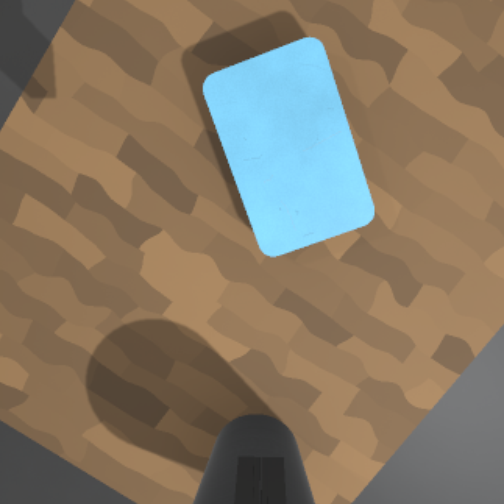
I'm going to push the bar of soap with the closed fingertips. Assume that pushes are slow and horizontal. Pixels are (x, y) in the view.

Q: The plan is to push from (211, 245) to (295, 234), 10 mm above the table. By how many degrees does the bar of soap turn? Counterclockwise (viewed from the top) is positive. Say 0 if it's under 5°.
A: 23
